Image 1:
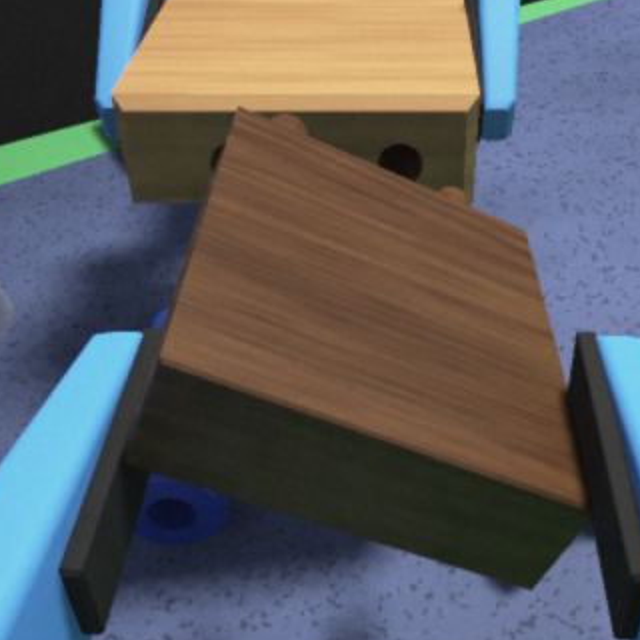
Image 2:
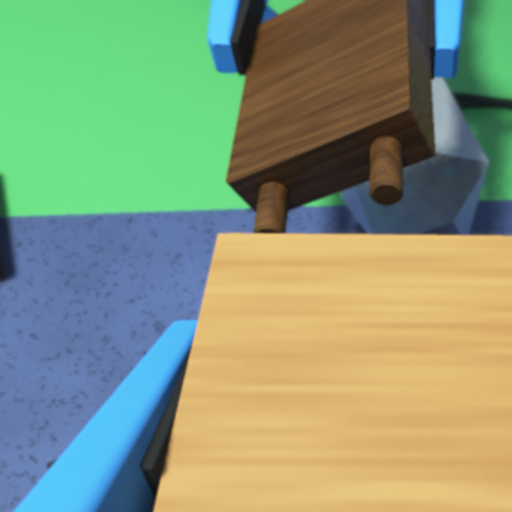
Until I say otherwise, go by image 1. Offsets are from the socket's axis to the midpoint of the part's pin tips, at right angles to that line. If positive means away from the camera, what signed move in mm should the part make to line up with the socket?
+5.3 mm
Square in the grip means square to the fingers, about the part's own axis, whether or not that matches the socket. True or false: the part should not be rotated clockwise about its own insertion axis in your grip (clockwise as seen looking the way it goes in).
True
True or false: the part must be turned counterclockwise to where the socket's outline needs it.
True
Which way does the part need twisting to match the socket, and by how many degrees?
Counterclockwise, 25°
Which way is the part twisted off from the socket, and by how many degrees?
Clockwise, 25°
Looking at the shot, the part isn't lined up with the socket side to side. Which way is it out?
Right
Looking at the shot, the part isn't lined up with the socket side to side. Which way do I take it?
Left
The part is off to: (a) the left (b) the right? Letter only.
b
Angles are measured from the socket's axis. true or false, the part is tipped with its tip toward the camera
false
